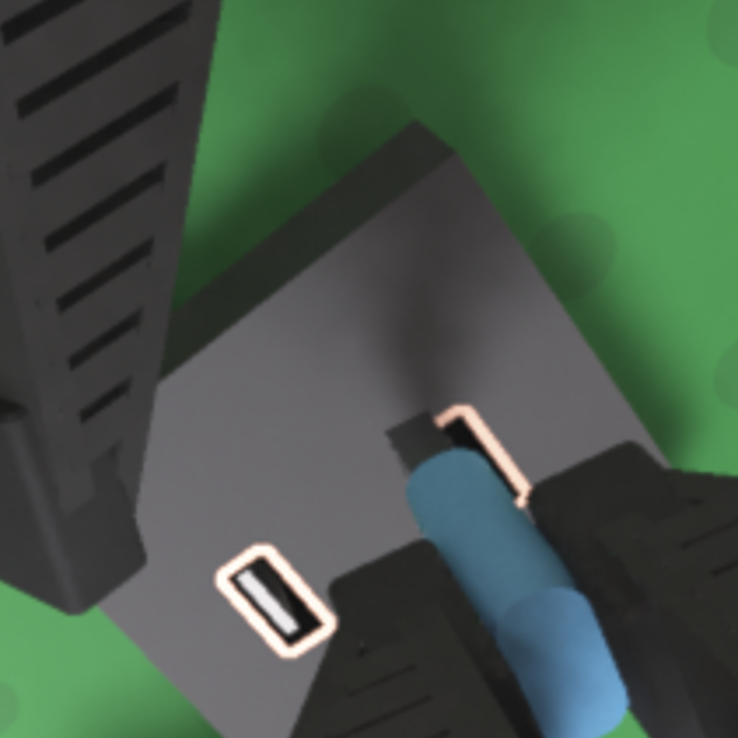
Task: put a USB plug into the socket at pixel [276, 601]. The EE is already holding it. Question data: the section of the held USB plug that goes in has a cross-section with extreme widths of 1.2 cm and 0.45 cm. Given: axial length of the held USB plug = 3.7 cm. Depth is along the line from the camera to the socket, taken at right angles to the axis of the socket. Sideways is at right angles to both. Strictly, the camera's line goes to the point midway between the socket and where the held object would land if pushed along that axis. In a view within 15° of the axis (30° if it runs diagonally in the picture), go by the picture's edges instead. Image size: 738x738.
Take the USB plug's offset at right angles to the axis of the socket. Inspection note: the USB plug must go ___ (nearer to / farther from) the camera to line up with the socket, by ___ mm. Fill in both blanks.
Farther from, 11.6 mm
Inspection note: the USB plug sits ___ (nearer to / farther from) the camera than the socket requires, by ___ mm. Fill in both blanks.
Nearer to, 11.6 mm
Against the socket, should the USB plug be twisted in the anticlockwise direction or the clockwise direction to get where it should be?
anticlockwise
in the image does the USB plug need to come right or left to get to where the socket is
left
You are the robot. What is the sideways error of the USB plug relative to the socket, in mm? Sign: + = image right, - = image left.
+19.4 mm
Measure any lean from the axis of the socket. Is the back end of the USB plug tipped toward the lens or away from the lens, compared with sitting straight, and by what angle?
Toward the lens, 1.6°
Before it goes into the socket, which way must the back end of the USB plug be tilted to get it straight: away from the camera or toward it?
The back end must be tilted 1.6° away from the camera.
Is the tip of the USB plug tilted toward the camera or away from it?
away
